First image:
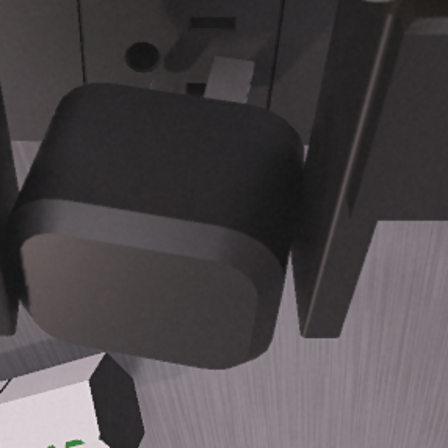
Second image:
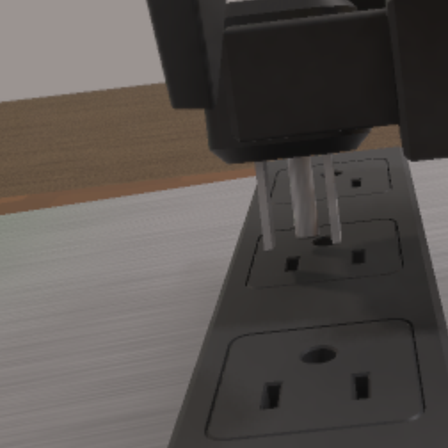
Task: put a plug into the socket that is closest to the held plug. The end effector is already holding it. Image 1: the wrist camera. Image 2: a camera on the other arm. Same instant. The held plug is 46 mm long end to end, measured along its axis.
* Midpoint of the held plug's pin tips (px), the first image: (200, 89)
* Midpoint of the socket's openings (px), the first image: (179, 57)
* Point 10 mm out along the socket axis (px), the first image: (179, 97)
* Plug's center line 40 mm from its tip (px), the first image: (147, 272)
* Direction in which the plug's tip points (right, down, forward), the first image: [0.21, -0.80, 0.56]
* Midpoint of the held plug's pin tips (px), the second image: (305, 242)
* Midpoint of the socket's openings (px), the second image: (326, 250)
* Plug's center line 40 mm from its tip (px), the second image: (282, 37)
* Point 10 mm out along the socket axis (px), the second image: (319, 202)
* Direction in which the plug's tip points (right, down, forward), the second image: [0.11, 0.99, 0.00]
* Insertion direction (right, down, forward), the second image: [0.12, 0.97, 0.20]
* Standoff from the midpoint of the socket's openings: 3.6 mm
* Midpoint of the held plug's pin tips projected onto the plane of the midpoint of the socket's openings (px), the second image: (308, 259)
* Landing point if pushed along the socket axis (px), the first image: (200, 75)

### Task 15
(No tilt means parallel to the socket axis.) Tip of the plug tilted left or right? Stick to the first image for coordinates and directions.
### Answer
Right

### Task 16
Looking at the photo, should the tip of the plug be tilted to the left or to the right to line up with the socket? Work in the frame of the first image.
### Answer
To the left.

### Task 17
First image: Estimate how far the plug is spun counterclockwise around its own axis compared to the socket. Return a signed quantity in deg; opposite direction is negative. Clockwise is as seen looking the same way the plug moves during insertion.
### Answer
-0.2

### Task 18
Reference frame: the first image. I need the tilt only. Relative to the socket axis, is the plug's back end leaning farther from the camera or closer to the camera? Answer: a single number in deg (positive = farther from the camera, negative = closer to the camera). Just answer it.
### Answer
-0.7

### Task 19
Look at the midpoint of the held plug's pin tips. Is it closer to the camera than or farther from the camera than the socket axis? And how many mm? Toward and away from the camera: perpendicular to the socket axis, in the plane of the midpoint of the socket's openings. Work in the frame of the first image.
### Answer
Farther, 3.6 mm
